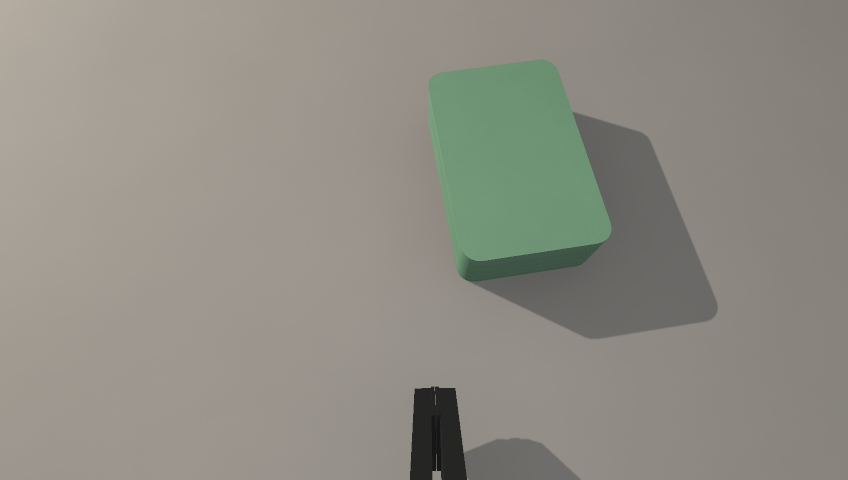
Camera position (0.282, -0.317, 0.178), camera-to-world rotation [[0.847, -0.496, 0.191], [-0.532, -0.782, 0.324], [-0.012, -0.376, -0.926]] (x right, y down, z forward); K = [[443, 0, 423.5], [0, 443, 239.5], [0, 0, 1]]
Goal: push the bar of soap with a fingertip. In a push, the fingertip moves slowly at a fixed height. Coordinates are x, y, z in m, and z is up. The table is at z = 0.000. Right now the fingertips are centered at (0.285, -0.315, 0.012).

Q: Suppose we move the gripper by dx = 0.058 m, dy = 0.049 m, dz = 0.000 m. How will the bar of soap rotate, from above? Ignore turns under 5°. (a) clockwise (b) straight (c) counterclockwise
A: b
